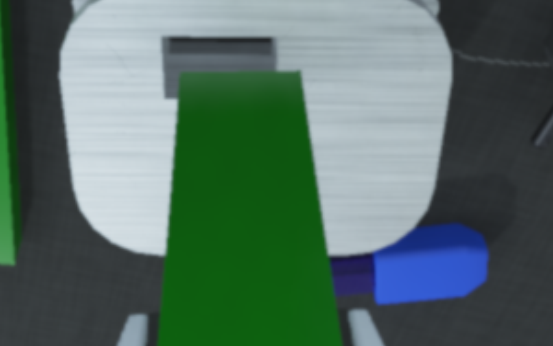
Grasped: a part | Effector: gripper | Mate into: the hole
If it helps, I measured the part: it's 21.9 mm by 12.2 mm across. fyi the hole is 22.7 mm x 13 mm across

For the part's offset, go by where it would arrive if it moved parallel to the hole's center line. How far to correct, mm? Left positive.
3.9 mm
